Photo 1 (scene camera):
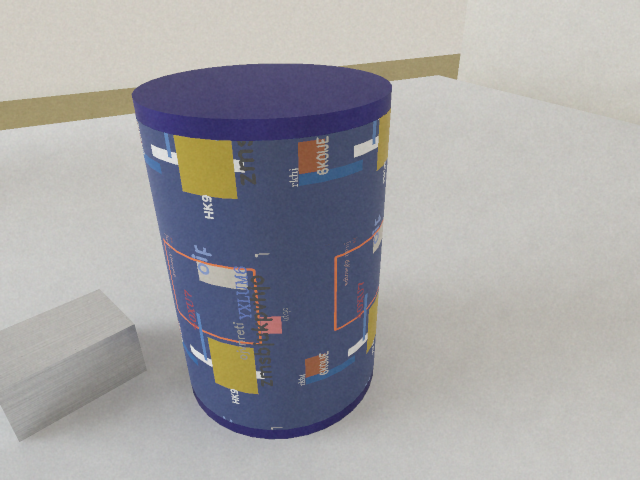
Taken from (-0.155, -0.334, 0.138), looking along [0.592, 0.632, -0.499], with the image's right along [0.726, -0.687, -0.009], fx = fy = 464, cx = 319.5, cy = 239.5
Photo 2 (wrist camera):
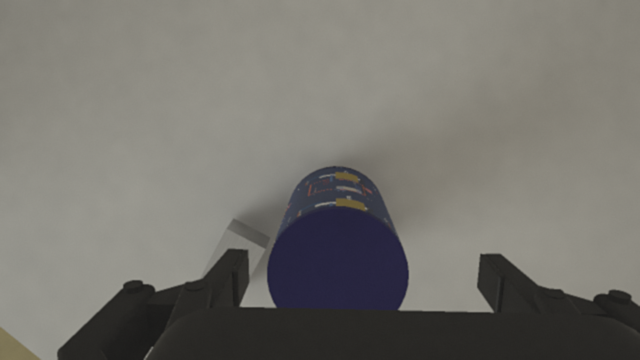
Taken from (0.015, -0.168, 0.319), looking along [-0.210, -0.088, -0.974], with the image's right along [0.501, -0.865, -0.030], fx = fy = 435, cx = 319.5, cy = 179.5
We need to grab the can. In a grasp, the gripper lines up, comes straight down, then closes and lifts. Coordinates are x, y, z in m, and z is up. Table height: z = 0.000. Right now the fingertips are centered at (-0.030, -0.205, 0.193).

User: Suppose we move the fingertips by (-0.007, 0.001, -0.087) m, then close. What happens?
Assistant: It slips out as the fingers close.

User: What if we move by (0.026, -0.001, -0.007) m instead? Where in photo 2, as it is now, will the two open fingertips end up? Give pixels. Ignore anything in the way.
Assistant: (292, 193) and (519, 196)

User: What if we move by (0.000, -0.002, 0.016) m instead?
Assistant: (243, 292) and (501, 297)

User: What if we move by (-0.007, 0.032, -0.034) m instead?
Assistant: (183, 203) and (367, 206)

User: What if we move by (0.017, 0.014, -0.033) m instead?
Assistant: (254, 175) and (444, 177)

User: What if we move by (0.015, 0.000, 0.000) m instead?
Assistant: (271, 227) and (505, 231)

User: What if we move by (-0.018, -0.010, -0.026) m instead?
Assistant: (262, 288) and (450, 291)
